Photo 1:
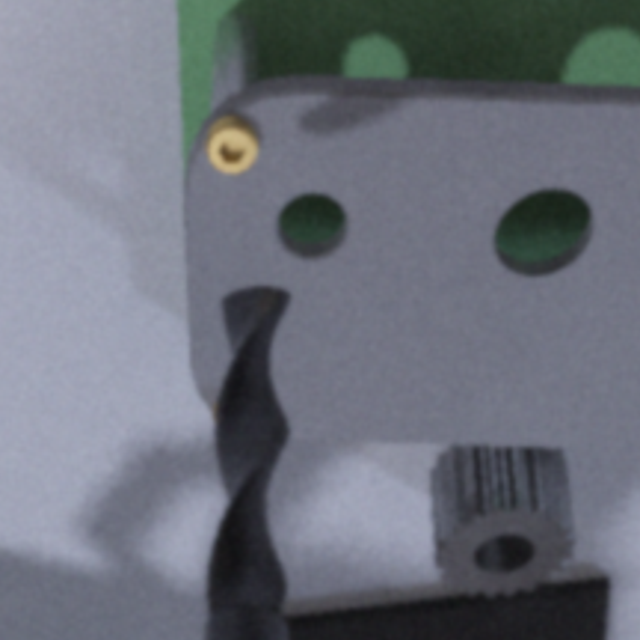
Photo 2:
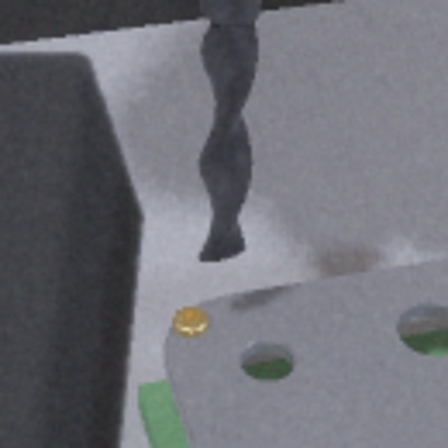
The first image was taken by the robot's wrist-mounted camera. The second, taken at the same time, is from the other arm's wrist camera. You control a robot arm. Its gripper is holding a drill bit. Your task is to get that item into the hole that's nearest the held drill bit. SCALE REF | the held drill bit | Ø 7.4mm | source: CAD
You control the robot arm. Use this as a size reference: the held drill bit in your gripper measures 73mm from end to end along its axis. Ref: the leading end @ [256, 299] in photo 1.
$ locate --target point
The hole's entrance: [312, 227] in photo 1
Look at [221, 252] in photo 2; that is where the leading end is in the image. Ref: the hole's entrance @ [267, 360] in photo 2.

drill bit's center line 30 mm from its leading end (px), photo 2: [228, 81]
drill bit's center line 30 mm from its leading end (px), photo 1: [249, 530]

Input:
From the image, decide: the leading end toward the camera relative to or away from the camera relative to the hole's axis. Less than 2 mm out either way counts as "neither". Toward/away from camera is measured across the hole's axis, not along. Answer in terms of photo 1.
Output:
toward

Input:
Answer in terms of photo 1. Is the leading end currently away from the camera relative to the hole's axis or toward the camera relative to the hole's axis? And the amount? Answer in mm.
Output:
toward, 5 mm
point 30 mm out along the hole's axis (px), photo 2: [278, 207]
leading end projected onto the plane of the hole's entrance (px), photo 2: [217, 342]
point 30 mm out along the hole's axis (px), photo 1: [313, 426]
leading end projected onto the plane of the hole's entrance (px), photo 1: [259, 182]
